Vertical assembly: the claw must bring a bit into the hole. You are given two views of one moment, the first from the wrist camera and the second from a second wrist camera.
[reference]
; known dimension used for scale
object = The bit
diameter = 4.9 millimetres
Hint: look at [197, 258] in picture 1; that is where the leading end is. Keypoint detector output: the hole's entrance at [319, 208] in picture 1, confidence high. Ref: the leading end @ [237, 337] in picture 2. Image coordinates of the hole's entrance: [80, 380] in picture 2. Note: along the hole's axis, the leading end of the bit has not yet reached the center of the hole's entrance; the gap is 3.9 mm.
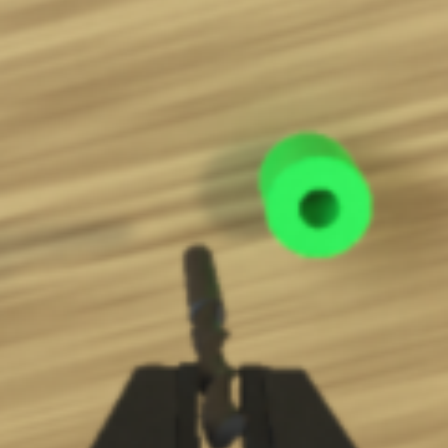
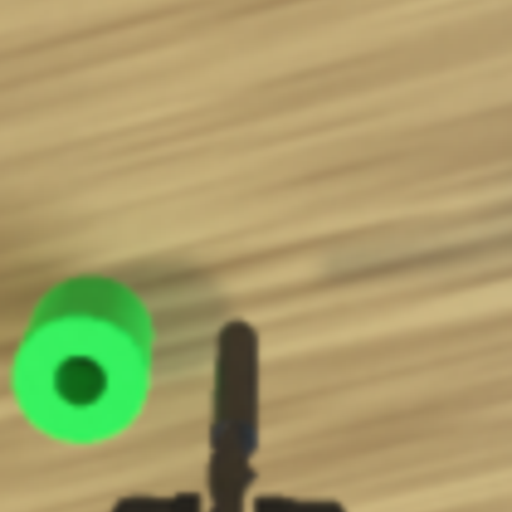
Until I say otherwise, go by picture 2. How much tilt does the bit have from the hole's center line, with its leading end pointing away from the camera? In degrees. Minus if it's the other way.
-4
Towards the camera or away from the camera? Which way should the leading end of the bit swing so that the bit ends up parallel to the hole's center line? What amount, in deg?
4° away
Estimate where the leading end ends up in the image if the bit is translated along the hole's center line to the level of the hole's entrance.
[236, 327]
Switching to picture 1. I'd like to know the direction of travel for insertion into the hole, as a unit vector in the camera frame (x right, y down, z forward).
[0.00, -0.25, 0.97]
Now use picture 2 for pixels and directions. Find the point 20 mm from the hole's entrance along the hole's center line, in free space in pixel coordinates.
[65, 443]
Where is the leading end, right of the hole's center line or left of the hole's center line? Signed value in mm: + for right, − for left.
18.9
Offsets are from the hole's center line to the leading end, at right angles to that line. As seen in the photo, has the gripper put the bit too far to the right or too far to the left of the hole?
It has put it too far to the right.
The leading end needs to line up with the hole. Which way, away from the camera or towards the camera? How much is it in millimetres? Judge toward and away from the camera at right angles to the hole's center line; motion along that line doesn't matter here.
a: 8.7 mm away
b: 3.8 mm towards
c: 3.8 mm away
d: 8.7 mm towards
a
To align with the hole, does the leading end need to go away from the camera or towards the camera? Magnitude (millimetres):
8.7 mm away
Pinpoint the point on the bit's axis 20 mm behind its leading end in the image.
[235, 406]
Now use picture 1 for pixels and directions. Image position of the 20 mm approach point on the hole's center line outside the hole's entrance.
[335, 248]
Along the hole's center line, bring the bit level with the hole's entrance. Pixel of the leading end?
[197, 250]
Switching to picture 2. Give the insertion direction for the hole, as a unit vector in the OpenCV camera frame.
[0.00, -0.25, 0.97]
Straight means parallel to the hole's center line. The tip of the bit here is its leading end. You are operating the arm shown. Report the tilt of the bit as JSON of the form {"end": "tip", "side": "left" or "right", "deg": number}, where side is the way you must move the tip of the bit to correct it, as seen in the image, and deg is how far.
{"end": "tip", "side": "left", "deg": 2}
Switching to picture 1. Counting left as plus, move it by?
-20.5 mm
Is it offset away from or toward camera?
Away
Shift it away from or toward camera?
Toward
